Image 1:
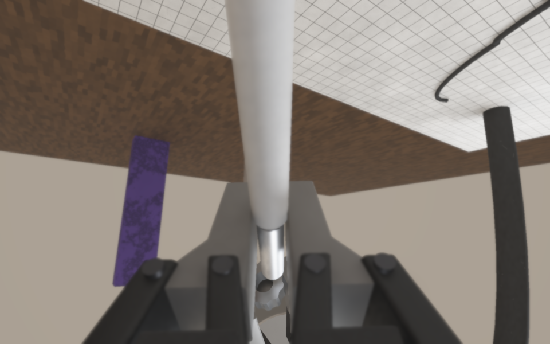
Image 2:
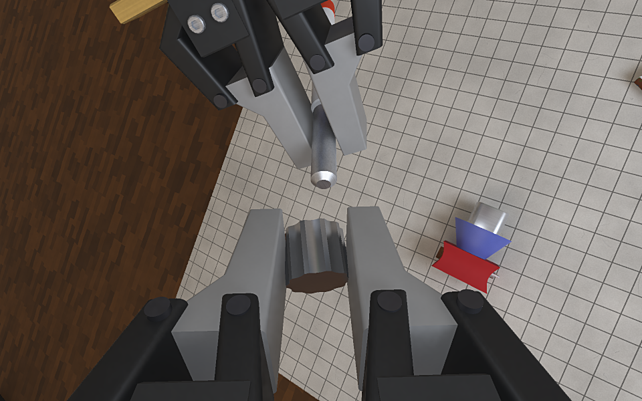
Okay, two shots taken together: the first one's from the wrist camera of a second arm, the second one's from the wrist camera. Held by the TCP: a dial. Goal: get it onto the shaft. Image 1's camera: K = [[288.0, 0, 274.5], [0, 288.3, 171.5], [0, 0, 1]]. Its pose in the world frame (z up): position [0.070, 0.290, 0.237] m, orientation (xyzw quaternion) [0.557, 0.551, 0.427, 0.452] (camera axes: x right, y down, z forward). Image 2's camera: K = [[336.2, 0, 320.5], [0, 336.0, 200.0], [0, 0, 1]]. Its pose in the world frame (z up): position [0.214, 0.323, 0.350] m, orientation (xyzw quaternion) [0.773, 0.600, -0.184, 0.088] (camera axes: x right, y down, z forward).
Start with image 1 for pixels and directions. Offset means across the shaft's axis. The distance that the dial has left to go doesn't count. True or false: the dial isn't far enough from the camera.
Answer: False
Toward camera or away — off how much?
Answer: 2.7 mm away from the camera.
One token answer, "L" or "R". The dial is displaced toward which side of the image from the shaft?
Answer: L
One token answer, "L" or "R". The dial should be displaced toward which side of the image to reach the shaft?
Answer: R
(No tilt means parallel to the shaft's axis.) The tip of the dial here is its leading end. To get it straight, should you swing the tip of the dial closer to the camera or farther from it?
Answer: farther
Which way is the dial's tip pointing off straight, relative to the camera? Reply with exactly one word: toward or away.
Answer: toward
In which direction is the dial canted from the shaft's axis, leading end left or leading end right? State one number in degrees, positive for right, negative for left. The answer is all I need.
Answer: -5.1
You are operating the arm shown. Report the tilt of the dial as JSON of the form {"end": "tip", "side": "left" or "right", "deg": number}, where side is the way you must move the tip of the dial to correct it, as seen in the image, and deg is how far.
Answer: {"end": "tip", "side": "right", "deg": 5.1}
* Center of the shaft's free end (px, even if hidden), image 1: (272,270)
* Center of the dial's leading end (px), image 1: (263,281)
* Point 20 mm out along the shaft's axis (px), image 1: (273,290)
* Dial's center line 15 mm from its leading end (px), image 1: (266,289)
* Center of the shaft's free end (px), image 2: (323,184)
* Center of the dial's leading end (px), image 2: (312,233)
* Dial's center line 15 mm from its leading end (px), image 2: (318,280)
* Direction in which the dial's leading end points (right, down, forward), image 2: [-0.11, -0.84, 0.53]
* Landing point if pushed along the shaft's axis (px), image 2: (314,192)
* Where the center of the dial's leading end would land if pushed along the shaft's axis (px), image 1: (261,265)
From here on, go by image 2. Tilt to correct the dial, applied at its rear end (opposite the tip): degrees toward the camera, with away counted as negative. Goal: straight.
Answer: 5.1°
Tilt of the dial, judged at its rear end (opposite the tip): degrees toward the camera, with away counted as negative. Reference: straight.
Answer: -5.1°
